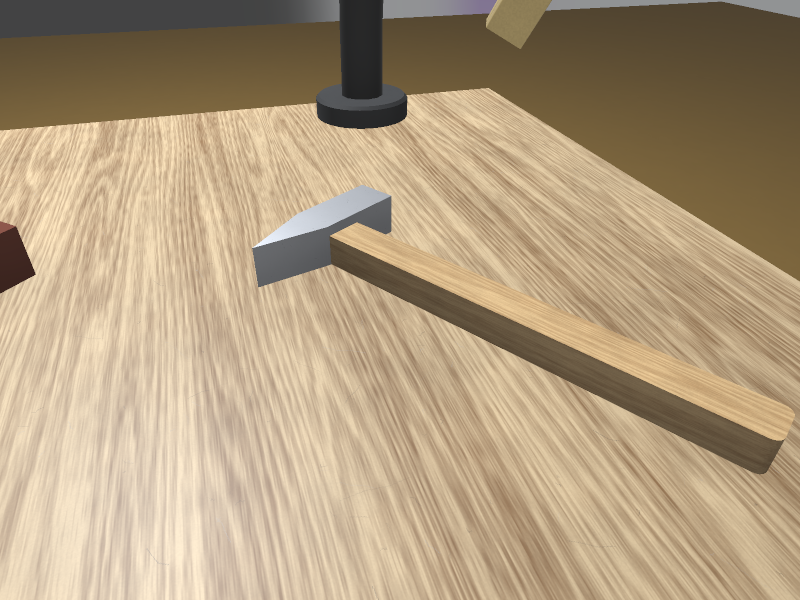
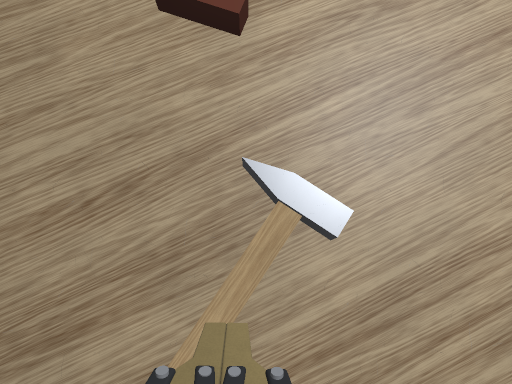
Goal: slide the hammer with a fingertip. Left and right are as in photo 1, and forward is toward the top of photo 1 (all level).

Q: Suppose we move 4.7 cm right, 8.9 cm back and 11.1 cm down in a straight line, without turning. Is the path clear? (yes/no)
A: yes
